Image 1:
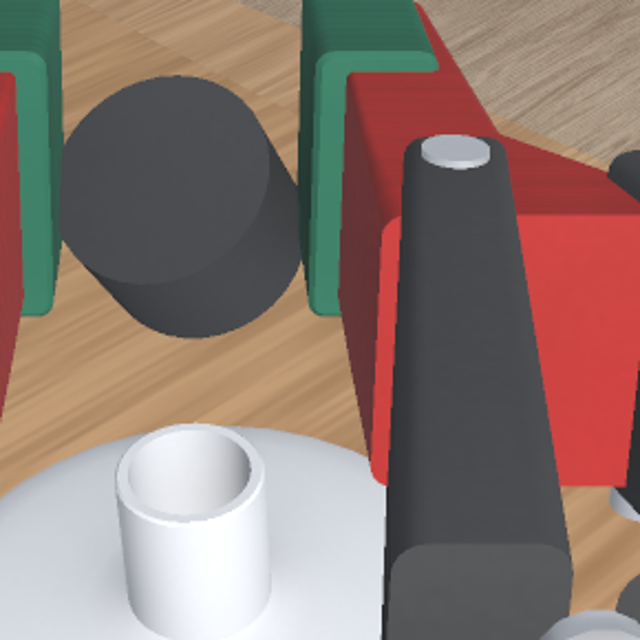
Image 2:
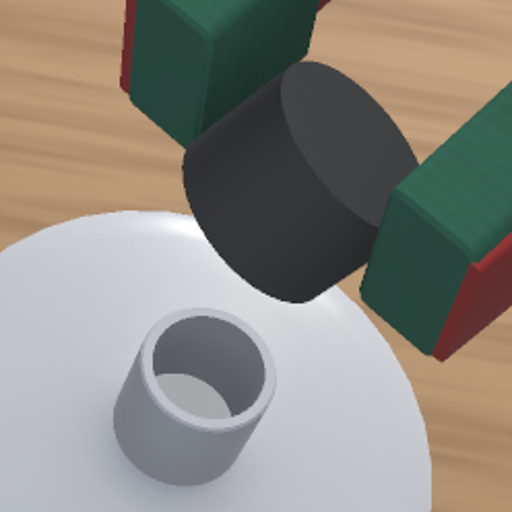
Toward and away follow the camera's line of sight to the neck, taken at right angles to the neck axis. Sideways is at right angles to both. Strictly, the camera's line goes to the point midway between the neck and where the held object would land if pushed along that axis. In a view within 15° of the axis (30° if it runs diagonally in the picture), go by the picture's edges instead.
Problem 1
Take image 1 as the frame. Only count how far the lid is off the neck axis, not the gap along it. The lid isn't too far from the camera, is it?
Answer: No, it isn't.
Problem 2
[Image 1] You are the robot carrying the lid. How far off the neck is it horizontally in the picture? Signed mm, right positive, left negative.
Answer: +3.3 mm
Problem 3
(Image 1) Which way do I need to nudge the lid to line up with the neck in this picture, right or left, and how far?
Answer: Left, 3.3 mm
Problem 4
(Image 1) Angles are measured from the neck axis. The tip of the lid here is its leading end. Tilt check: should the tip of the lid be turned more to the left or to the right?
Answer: left
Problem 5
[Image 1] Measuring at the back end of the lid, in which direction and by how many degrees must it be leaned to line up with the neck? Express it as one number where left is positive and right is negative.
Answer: -15°
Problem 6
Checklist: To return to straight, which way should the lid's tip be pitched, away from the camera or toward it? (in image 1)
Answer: The tip should be pitched 31° toward the camera.
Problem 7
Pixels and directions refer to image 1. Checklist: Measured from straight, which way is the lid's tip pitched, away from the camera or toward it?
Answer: The tip is pitched 31° away from the camera.
